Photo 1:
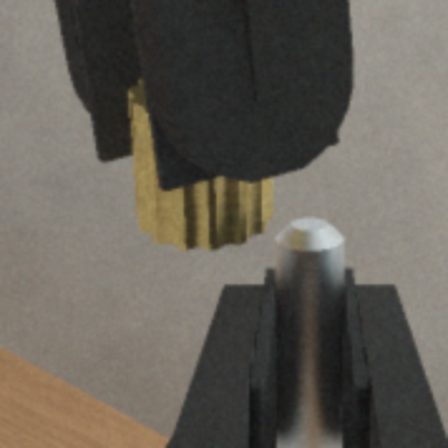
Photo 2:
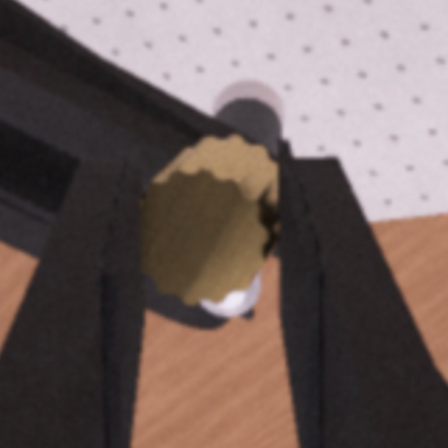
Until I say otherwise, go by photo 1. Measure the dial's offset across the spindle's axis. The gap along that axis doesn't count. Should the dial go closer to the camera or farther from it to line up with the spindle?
Farther

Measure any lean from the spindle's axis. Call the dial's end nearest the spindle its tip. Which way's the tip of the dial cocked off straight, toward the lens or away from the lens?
Away

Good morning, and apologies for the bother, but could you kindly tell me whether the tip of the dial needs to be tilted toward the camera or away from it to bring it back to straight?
Toward

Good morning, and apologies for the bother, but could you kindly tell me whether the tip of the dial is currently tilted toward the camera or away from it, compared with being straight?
Away

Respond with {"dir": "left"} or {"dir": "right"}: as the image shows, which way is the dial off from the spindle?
{"dir": "left"}

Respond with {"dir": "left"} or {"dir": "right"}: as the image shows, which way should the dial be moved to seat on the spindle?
{"dir": "right"}

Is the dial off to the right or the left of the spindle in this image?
The left
